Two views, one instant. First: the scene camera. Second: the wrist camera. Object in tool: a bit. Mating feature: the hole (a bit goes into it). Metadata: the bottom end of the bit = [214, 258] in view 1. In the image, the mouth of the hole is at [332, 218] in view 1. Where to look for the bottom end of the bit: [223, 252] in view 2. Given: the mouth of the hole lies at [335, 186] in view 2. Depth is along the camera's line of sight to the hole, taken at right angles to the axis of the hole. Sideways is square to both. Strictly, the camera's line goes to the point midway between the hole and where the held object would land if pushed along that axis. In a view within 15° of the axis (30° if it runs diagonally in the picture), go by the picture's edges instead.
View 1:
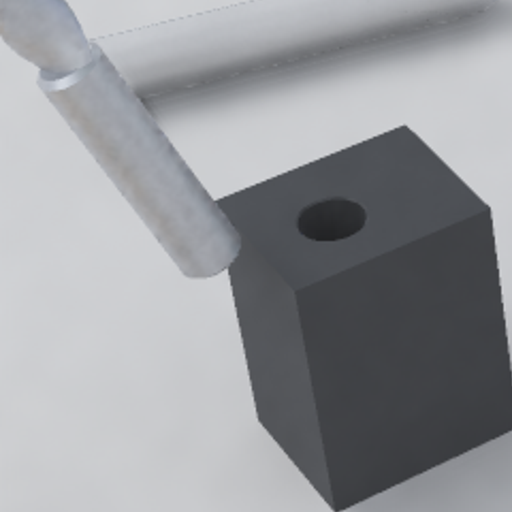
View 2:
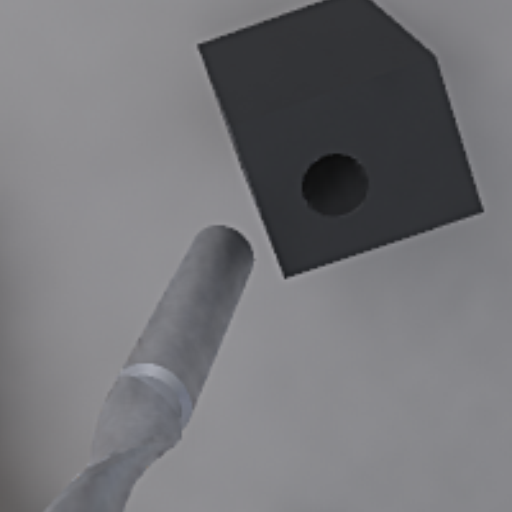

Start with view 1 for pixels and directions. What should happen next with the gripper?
Tilt the bit's tail end 20° to the right, pivoting on its leading end. Move the bit 0.014 m to the right and 0.007 m further from the camera. Then push it straight in.
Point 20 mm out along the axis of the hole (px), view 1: [308, 79]
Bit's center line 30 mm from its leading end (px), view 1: [72, 70]
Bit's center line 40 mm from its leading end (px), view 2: [121, 464]
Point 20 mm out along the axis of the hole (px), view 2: [383, 266]
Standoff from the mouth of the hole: 0.003 m
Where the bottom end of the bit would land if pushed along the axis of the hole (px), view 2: [220, 241]
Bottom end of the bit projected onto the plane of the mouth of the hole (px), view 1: [218, 277]
